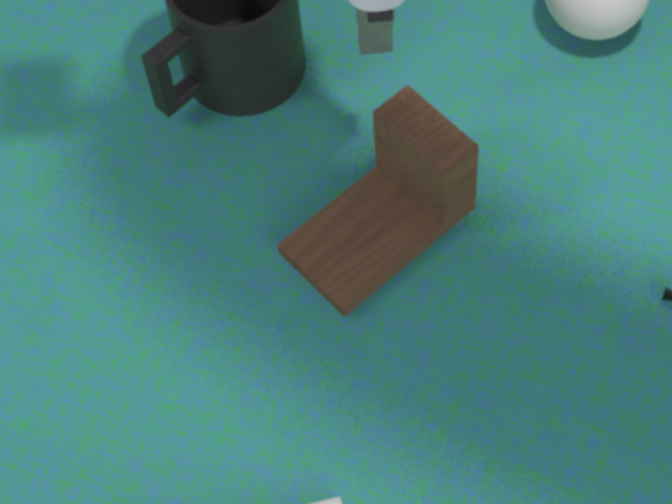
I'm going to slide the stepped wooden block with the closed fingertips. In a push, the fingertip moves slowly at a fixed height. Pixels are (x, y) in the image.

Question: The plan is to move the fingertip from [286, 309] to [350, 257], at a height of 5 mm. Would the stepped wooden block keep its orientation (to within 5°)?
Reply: Yes
